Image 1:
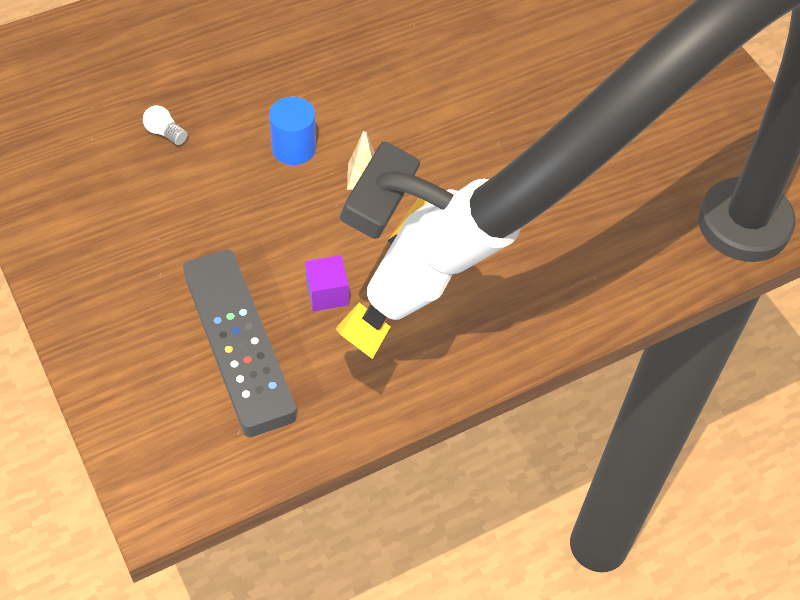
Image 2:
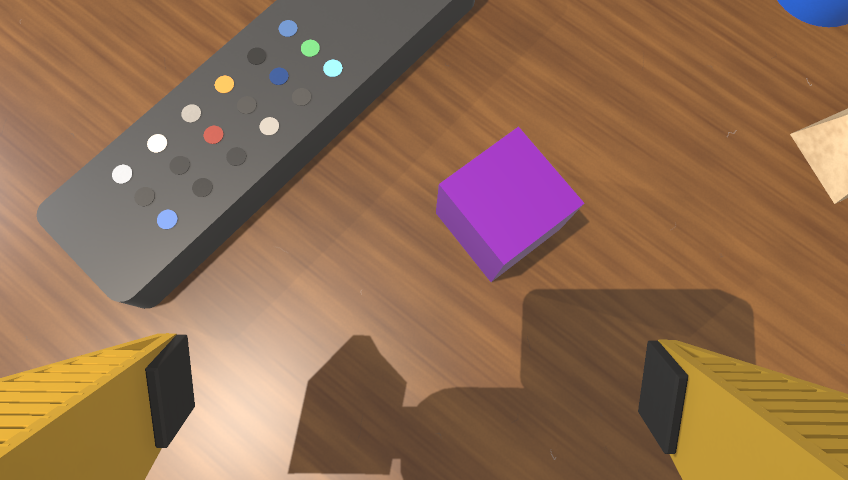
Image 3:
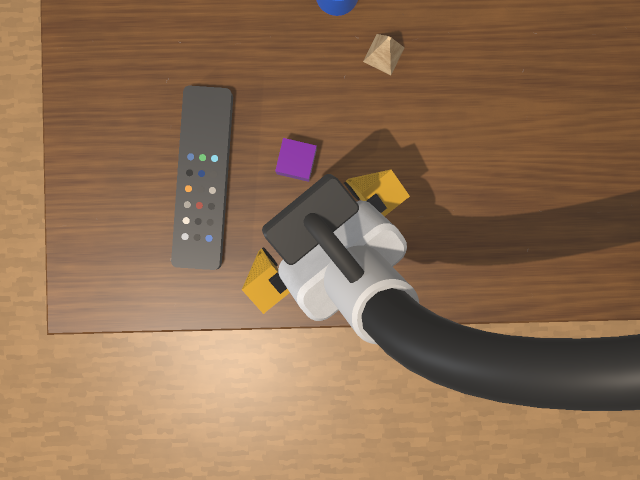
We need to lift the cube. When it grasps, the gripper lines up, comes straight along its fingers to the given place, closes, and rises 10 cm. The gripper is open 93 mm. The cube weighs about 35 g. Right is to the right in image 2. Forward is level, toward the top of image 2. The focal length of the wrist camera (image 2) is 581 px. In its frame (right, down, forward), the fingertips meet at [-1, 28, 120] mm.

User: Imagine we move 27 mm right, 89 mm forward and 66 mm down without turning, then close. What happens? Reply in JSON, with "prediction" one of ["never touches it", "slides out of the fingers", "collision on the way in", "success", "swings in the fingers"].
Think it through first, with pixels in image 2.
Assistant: Open fingertips: [363, 115] and [626, 119]
Their height above the table: 24 mm
Way in: clear.
The fingers overlap it by 16 mm from their tips.
They meet a corner or a slope.
That's too steep for friction to hold.
Answer: {"prediction": "slides out of the fingers"}

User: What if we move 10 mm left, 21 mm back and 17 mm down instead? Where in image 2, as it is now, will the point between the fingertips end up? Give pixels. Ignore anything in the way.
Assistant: [372, 470]

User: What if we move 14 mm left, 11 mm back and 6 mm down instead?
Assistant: [349, 425]

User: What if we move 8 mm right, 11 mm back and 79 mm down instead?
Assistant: [442, 410]

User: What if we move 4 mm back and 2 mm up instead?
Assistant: [417, 394]

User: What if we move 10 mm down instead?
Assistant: [417, 373]

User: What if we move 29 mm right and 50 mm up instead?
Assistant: [652, 364]

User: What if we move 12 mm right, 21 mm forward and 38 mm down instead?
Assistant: [461, 298]

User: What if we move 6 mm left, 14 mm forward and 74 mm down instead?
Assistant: [398, 334]
